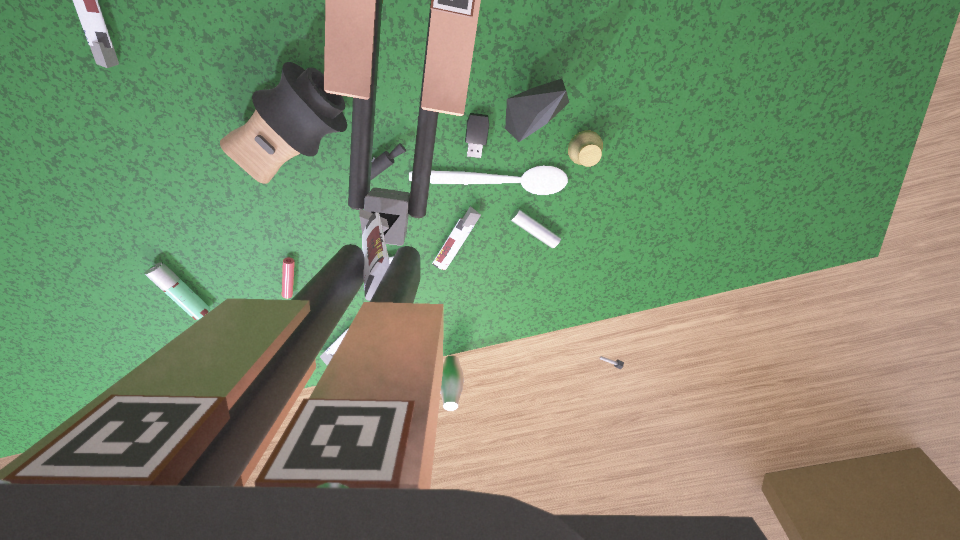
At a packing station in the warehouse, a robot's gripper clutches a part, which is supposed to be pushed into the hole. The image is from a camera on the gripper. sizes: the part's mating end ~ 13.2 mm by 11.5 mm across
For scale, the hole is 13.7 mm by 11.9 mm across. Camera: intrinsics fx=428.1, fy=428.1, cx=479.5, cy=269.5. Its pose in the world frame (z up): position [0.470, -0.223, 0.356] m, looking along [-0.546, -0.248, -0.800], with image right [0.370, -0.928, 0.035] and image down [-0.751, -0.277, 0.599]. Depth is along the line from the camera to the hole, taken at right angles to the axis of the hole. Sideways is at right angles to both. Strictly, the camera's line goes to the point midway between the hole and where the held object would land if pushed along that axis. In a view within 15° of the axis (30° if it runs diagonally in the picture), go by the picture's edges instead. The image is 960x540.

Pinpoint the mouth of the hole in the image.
(384,221)
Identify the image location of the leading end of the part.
(369,220)
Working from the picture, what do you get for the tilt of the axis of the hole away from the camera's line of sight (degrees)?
15°
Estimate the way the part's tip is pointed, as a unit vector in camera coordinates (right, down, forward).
[-0.26, -0.36, 0.90]
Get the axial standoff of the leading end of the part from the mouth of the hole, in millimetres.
3.8 mm
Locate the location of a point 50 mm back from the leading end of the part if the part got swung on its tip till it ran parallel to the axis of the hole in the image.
(349,255)
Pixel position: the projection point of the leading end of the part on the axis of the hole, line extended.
(383,223)
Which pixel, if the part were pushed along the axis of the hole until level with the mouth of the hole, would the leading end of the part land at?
(371,219)
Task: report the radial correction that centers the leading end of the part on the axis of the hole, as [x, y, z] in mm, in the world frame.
[1.0, -6.2, 0.0]
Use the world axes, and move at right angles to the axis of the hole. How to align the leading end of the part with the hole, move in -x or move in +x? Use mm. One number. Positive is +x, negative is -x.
1.0
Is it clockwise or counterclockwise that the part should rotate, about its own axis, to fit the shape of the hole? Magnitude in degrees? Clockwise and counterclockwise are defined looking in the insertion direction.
counterclockwise, 17°
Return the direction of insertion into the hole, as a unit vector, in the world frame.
[-0.28, -0.05, -0.96]
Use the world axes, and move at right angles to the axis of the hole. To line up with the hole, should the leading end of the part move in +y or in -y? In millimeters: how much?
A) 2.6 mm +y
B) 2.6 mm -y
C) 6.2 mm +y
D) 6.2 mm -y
D
